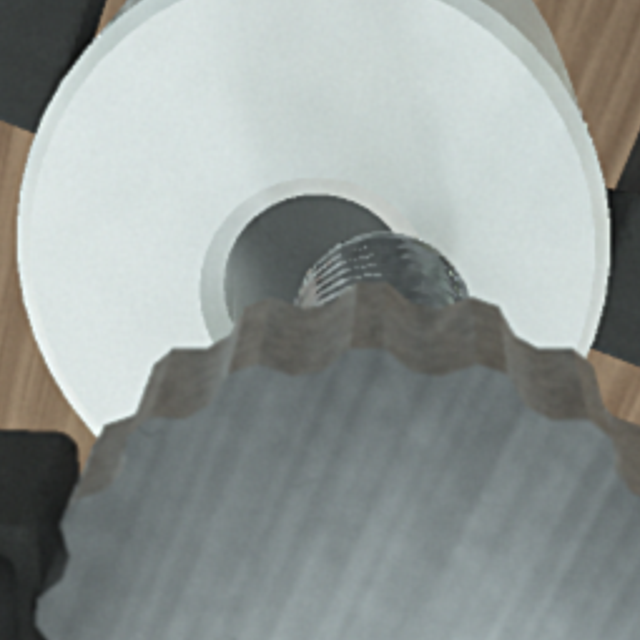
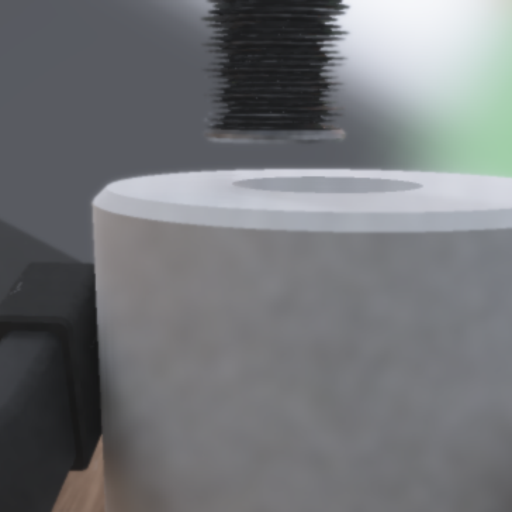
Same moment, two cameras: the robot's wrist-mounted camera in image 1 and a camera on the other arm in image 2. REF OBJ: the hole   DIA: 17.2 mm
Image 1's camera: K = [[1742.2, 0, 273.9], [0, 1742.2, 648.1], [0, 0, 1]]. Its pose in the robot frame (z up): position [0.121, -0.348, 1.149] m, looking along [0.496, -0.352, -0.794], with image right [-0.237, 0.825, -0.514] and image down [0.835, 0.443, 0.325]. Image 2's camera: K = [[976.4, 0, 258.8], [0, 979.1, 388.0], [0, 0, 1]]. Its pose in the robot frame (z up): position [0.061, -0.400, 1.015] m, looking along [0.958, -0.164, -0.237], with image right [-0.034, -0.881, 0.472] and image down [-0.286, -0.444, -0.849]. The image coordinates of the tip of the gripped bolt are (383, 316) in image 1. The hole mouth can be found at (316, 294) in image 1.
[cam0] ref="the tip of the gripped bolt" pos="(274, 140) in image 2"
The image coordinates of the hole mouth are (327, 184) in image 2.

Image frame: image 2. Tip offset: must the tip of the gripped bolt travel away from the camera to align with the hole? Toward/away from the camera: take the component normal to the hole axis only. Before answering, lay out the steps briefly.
Image 2: tip at (274, 140), hole at (327, 184)
Image 1: tip at (383, 316), hole at (316, 294)
Let g be the gap along the axis, d the offset away from image 2's camera, and s the offset to the right in image 2
s ≈ -5.9 mm
In image 2 it looks 4.5 mm out along the axis: 1.0 g + 0.08 d = 4.5
In image 1 it looks 1.0 mm out along the axis: 0.32 g + 0.93 d - 0.17 s = 1.0
Solving: g = 4.6 mm, d = -1.6 mm
=> Yes

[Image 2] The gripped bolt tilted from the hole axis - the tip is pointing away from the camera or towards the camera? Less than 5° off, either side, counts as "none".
none

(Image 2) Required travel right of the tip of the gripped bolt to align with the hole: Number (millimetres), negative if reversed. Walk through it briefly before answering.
Tip at (274, 140), hole at (327, 184)
Gap along the axis ≈ 4.7 mm
Pushed straight in, it lands at (273, 184)
Its miss has a component of 53.3 px left
Scale that way ≈ 9.03 px/mm
Offset = 53.3 / 9.03 = 5.9 mm
=> 5.9
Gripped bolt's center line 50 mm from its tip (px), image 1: (370, 577)
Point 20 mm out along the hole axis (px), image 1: (304, 374)
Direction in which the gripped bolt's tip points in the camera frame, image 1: [0.07, -0.49, 0.87]
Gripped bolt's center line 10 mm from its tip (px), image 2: (275, 42)
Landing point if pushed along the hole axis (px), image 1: (384, 299)
